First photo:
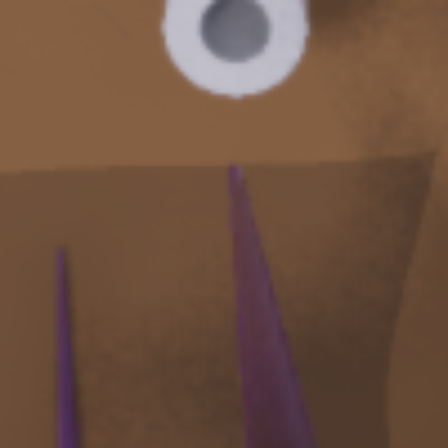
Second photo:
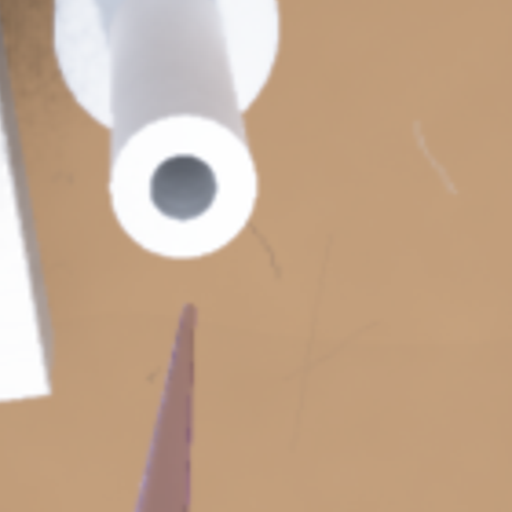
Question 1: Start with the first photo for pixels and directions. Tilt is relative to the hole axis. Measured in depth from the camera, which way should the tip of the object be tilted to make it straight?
Toward the camera

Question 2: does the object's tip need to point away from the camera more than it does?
no

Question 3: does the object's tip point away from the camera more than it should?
yes

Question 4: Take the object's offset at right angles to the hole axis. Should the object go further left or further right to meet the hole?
left

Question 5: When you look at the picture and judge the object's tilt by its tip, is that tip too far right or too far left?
The tip is too far left.

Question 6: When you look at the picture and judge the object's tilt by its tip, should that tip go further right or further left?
The tip should go further right.
